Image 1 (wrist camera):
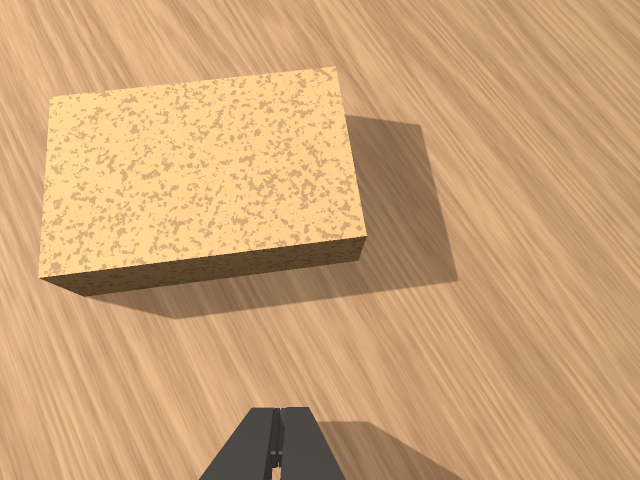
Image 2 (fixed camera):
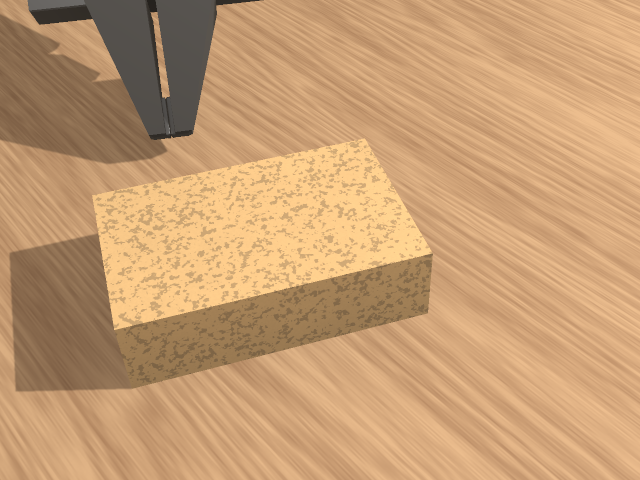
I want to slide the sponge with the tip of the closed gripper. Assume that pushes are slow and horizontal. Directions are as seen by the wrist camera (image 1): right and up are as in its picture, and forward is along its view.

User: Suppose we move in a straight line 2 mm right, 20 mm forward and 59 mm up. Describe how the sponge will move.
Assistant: It slides, and turns counterclockwise by about 15° (seen from above).

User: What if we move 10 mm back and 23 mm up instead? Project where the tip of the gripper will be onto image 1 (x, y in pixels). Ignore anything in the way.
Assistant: (277, 346)

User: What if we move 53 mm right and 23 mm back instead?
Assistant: (488, 450)
